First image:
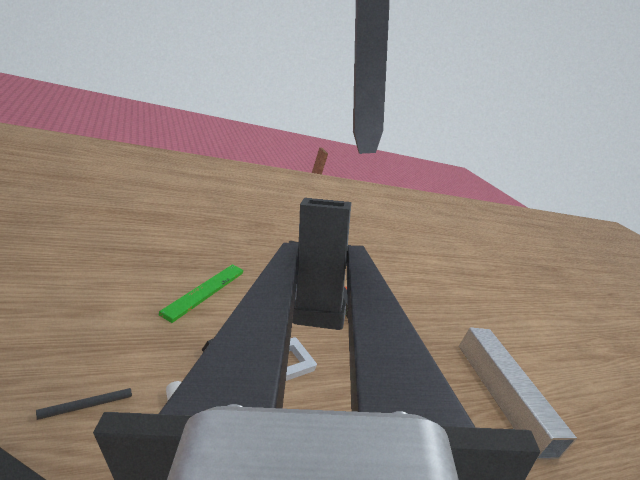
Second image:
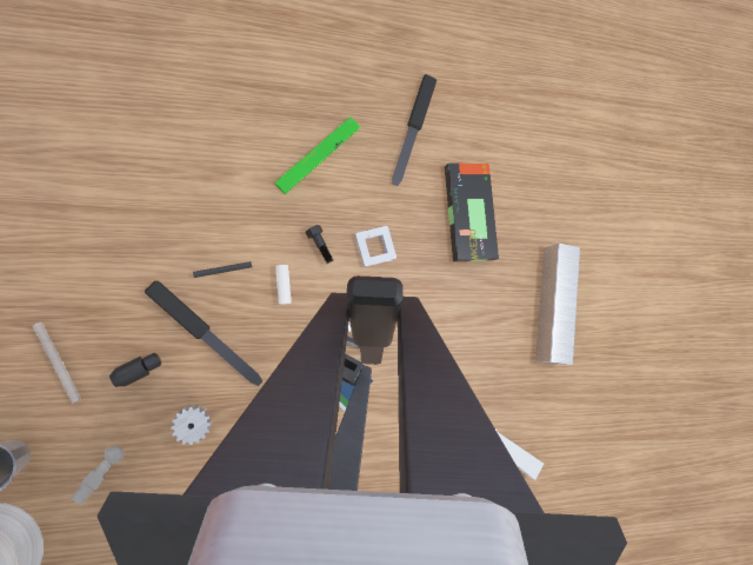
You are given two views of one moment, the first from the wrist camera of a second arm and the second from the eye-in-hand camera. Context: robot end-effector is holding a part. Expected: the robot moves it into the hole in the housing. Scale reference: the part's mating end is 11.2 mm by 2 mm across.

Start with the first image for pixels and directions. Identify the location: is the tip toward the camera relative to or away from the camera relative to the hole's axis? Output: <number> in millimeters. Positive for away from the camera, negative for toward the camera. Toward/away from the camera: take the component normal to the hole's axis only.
+3
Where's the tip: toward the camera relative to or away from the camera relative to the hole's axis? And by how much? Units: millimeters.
3 mm away
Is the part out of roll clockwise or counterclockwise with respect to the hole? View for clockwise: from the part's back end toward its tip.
counterclockwise
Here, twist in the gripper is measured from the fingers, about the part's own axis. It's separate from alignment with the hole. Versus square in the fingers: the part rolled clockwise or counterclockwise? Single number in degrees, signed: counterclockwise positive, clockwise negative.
0
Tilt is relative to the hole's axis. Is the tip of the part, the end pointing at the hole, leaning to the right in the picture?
Yes
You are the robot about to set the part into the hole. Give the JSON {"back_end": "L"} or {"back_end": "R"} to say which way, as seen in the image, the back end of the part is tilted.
{"back_end": "L"}
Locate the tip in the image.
[367, 153]
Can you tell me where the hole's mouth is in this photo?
[326, 203]
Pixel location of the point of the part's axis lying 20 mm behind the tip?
[369, 96]
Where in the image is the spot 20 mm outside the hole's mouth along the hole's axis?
[329, 150]
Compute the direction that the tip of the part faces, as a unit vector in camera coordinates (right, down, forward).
[0.01, 0.93, 0.37]
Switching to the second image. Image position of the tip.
[371, 363]
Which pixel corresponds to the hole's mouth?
[346, 362]
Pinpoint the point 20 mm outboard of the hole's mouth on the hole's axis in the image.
[346, 358]
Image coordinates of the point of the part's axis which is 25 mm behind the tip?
[371, 356]
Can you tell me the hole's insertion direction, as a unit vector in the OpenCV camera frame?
[-0.07, 0.28, 0.96]
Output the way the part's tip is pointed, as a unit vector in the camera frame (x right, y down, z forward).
[-0.02, 0.31, 0.95]
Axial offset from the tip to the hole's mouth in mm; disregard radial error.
20 mm
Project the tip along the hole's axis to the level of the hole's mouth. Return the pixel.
[369, 367]
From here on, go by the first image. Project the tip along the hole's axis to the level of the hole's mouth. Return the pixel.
[362, 203]
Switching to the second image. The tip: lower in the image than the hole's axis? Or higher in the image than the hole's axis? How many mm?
3 mm lower
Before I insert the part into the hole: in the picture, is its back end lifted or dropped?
Lifted
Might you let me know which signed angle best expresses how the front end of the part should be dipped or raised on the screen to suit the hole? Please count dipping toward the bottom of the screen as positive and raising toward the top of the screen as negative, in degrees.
-2°
